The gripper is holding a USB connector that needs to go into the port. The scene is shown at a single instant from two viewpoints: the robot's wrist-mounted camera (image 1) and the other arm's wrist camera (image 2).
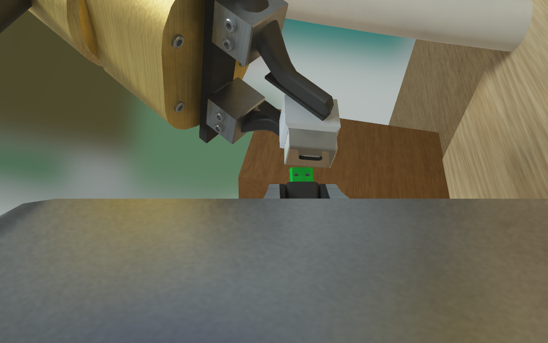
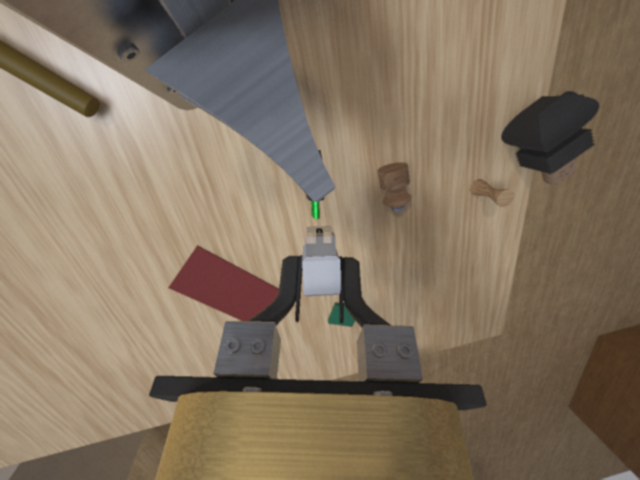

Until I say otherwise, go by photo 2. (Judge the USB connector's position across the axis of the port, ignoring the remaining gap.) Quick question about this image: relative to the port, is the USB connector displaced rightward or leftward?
It's displaced leftward.

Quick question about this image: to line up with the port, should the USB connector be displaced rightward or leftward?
It should be displaced rightward.

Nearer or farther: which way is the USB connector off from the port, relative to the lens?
Nearer

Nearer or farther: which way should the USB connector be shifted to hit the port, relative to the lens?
Farther
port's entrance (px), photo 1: (310, 157)
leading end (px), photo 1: (301, 168)
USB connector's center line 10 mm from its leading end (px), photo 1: (302, 193)
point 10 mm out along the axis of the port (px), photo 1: (312, 181)
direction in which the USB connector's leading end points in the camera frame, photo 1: [0.00, -0.82, 0.58]
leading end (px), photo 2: (315, 217)
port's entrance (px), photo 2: (319, 230)
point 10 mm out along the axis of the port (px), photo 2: (318, 206)
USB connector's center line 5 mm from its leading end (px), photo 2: (315, 204)
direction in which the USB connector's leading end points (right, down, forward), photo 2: [0.02, 0.96, 0.28]
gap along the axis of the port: 6 mm
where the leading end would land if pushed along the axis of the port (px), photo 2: (315, 233)
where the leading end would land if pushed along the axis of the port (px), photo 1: (300, 154)

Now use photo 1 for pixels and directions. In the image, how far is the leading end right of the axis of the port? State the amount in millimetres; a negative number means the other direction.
-3

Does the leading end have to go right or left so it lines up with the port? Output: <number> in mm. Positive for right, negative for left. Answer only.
3
